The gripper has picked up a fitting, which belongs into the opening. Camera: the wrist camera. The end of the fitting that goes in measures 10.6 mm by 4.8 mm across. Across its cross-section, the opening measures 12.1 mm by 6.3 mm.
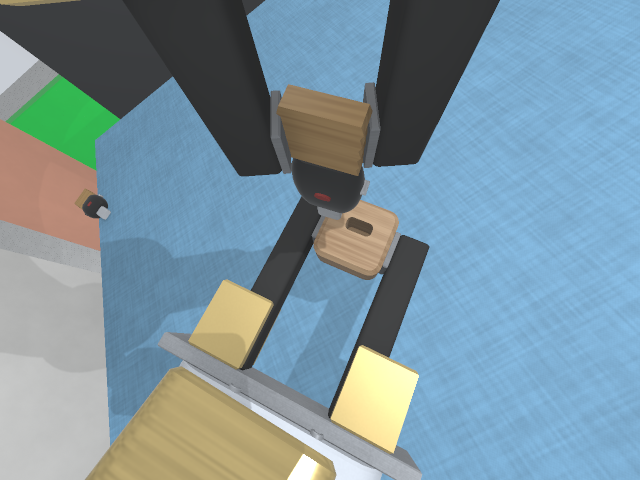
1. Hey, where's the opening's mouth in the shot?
(359, 226)
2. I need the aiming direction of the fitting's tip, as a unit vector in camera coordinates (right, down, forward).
[0.06, 0.28, 0.96]
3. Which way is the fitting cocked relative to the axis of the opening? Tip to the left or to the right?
Left
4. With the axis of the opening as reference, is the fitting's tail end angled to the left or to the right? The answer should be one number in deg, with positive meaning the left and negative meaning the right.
-2
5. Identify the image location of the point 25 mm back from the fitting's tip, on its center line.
(328, 188)
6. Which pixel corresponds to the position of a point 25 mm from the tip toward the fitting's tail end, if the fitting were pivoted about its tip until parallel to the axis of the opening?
(326, 188)
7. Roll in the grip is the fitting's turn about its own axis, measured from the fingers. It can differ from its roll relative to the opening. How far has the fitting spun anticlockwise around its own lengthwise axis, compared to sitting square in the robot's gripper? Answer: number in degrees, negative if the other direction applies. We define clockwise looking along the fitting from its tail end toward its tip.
-22
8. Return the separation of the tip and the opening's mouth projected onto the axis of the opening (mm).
0.6
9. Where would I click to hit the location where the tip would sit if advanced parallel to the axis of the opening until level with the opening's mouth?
(330, 213)
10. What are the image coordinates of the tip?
(330, 212)
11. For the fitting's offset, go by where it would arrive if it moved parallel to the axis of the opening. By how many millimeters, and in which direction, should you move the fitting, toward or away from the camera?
6.7 mm toward the camera
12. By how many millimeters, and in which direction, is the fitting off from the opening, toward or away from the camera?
6.7 mm away from the camera
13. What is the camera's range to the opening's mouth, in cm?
13.0 cm
